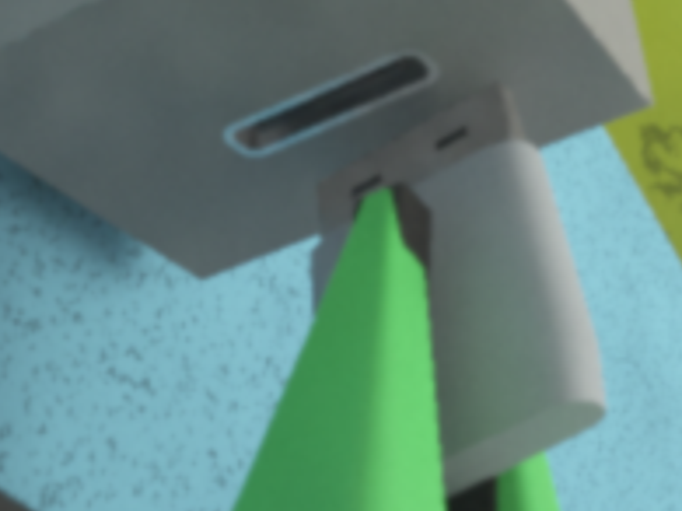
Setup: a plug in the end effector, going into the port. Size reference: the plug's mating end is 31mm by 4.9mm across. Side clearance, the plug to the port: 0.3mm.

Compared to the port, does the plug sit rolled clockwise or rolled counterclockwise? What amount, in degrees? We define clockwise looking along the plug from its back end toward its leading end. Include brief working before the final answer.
Across its leading end, its midline runs from [322, 190] to [507, 87]
Matched to the port, that would run from [323, 191] to [506, 86]
So it's rolled about 1° clockwise
Answer: Clockwise, 1 degree
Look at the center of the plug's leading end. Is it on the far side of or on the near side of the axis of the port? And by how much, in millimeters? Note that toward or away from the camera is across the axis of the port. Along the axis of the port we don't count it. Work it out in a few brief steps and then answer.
Leading end at [413, 139], port at [328, 105]
Gap along the axis ≈ 2.5 mm
Pushed straight in, it lands at [414, 124]
Its miss has a component of 14.6 px to the far side
Scale that way ≈ 4.51 px/mm
Offset = 14.6 / 4.51 = 3.2 mm
Answer: Far side, 3.2 mm
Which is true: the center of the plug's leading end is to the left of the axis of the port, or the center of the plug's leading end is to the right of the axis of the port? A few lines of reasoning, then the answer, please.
Leading end at [413, 139], port at [328, 105]
Gap along the axis ≈ 2.5 mm
Pushed straight in, it lands at [414, 124]
Its miss has a component of 86.5 px right
Scale that way ≈ 7.17 px/mm
Offset = 86.5 / 7.17 = 12.1 mm
Answer: Right
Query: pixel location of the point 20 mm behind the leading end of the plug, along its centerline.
[437, 282]
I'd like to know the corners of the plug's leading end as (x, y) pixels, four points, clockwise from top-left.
[312, 183], [498, 78], [515, 95], [332, 197]
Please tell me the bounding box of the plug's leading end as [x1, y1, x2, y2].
[312, 78, 515, 197]
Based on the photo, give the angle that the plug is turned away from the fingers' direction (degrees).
14 degrees
